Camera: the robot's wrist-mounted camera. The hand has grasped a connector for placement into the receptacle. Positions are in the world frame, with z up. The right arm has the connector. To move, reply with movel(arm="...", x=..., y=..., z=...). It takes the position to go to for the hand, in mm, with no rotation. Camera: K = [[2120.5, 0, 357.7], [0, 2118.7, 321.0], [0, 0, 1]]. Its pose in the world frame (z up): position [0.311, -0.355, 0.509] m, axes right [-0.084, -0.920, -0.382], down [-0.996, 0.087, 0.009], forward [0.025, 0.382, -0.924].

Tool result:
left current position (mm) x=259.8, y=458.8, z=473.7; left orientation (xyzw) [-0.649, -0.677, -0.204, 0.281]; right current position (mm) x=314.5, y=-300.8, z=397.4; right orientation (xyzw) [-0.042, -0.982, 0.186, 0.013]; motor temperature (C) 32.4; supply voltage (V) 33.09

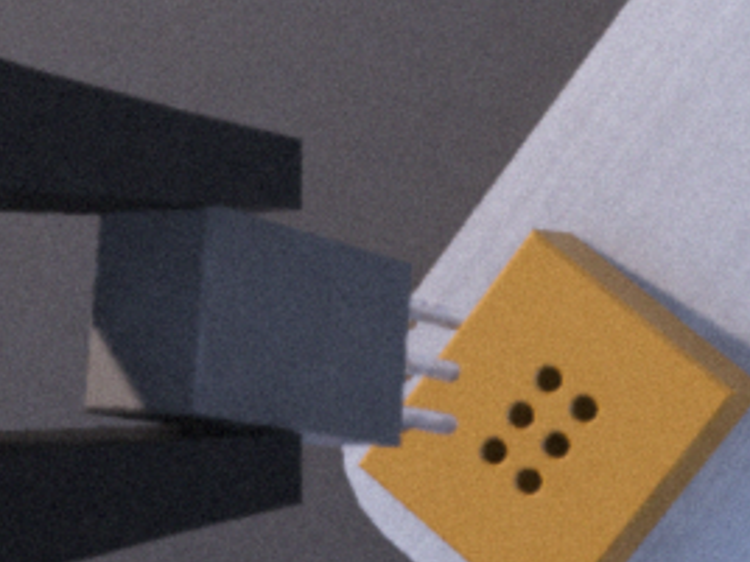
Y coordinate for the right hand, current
-300.8
